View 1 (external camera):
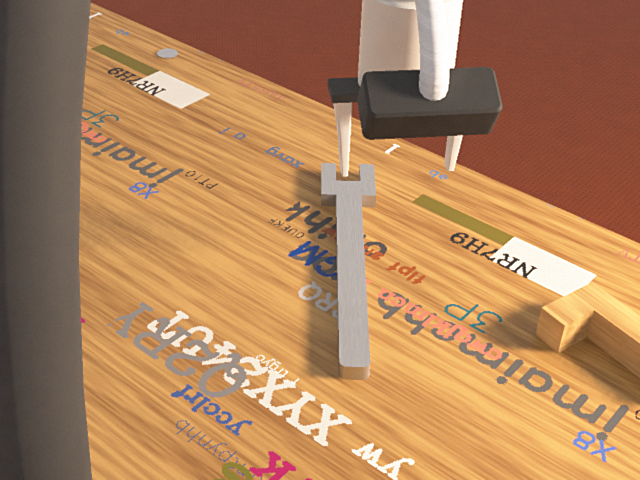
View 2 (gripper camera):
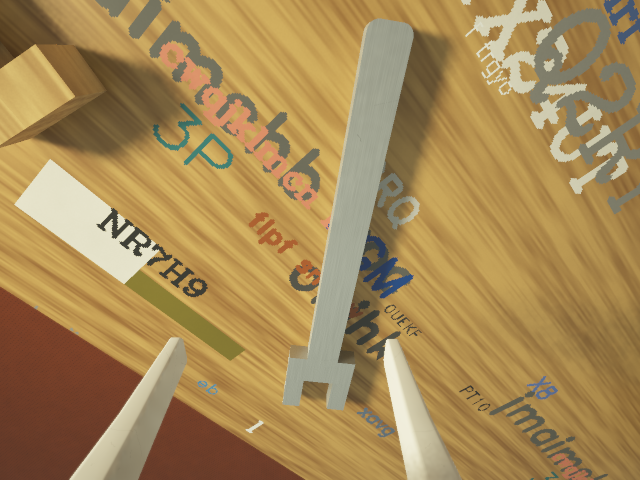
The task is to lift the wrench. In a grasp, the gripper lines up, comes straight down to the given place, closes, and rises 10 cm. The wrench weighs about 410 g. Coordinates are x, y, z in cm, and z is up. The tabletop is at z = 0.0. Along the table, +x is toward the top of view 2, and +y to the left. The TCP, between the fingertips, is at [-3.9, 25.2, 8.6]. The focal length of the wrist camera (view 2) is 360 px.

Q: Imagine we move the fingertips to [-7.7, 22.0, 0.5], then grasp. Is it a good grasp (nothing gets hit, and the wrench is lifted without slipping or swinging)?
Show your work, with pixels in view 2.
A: Open fingertips: [300, 294] and [412, 295]
Their height above the table: 0.5 cm
Way in: clear.
The fingers overlap it by 0.6 cm from their tips.
Width at the pads: 1.8 cm
Once gripped, the pads press on it head-on.
Weight: about 410 g
Center of mass: [338, 276], 1.2 cm horizontally from the middle of where it's gripped
The pads can hold that.
Answer: Yes
